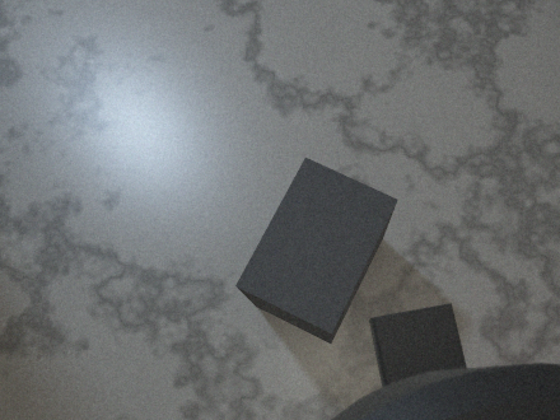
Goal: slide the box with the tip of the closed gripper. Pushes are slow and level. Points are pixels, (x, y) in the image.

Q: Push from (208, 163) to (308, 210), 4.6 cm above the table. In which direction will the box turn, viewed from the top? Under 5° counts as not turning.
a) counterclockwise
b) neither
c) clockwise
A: c
